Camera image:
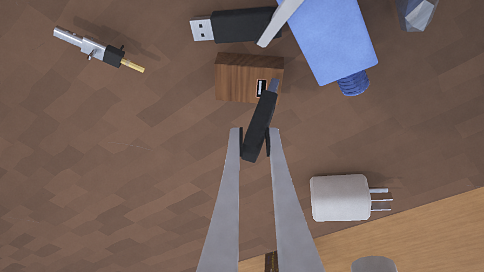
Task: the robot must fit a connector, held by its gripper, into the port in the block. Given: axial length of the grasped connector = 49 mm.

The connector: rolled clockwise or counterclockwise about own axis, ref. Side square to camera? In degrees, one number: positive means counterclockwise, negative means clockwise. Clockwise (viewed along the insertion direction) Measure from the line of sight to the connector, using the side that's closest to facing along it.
6

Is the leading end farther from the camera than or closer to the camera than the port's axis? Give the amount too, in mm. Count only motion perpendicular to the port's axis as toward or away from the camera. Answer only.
5 mm closer

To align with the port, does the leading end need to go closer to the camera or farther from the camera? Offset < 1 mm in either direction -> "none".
Farther

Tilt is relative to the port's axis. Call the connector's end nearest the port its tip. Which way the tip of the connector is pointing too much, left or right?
It points too much to the right.

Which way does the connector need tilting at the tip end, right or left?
Left

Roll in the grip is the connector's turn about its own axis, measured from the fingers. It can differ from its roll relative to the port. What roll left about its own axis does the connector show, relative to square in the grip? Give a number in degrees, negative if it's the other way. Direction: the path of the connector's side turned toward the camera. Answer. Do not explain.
-4

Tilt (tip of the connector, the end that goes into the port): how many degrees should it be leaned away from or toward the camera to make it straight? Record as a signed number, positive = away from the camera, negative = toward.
9°

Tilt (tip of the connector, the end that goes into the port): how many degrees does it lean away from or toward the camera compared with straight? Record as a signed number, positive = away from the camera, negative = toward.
-9°

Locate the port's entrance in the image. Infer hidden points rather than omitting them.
[261, 88]

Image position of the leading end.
[274, 85]

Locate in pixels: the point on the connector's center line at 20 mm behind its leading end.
[264, 111]

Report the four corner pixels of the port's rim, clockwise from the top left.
[257, 79], [266, 80], [264, 97], [256, 96]

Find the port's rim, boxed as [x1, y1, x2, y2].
[256, 79, 266, 97]

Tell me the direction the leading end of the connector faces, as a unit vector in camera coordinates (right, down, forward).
[0.30, -0.76, 0.57]

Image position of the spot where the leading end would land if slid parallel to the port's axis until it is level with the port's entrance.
[274, 81]
